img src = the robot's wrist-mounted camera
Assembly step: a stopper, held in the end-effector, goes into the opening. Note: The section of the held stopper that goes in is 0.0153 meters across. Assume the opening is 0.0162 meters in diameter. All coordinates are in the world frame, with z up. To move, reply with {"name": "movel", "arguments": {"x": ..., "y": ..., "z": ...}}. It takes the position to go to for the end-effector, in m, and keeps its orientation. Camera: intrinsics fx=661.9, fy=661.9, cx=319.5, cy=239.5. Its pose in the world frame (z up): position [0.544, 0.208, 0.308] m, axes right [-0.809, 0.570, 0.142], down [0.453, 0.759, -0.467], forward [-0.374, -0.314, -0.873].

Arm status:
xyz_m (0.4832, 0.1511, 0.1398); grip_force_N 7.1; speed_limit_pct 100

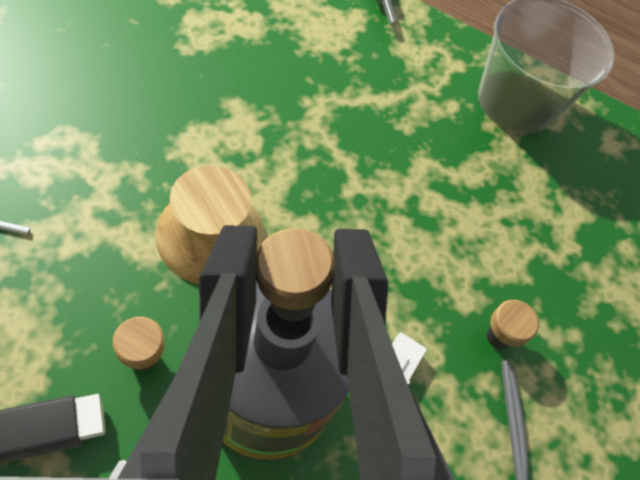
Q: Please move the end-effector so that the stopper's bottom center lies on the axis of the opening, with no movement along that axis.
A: {"name": "movel", "arguments": {"x": 0.4793, "y": 0.1479, "z": 0.1398}}
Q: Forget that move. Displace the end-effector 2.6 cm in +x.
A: {"name": "movel", "arguments": {"x": 0.5092, "y": 0.1511, "z": 0.1398}}
